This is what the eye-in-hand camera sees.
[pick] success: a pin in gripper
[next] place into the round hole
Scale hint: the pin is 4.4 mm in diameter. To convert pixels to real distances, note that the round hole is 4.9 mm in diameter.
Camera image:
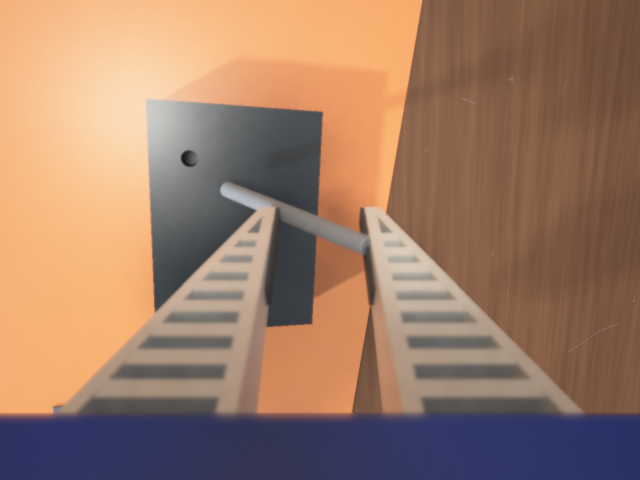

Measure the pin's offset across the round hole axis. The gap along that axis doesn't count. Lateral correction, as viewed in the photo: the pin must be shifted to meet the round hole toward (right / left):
Left
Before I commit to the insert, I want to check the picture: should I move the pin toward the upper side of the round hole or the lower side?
Move it toward the upper side in the picture.
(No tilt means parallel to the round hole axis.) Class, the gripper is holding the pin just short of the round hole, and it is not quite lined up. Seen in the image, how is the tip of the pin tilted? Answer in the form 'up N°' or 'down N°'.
up 10°
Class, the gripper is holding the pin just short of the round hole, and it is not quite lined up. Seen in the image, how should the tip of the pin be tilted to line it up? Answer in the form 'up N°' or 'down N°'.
down 10°
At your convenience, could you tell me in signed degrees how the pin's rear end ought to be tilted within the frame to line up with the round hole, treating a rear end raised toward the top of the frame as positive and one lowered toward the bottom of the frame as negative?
+10°
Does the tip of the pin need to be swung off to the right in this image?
Yes.
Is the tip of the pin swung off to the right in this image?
No.
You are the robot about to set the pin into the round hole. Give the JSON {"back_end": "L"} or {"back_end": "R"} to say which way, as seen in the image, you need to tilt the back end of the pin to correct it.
{"back_end": "L"}
